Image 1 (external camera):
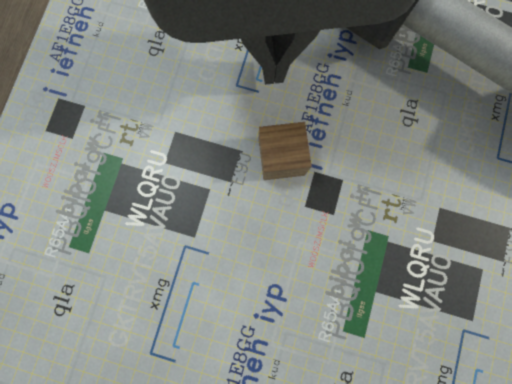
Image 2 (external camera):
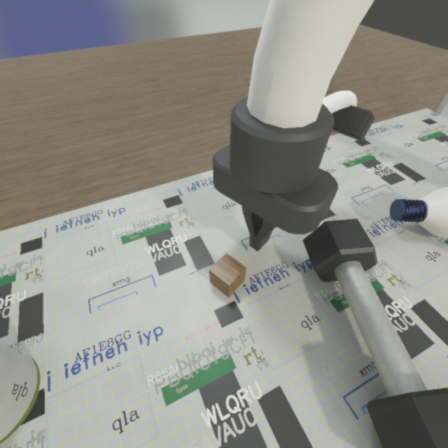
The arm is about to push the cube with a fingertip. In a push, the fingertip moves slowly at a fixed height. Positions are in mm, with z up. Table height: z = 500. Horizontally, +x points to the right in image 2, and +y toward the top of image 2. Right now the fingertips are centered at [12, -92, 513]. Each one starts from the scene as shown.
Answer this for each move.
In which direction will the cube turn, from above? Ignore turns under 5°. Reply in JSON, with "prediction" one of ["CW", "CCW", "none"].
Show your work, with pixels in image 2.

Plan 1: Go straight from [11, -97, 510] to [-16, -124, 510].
Center of mass: [227, 275]
Path: [258, 249] to [234, 270]
The line of the push goes through the center of mass.
That leaves almost no lever to turn it.
Answer: {"prediction": "none"}

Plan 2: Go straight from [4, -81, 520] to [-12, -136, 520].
Center of mass: [227, 275]
Path: [252, 231] to [239, 276]
Looking along the push, its line passes 12 mm left of the center of mass.
Pushing on the left turns it clockwise.
Answer: {"prediction": "CW"}
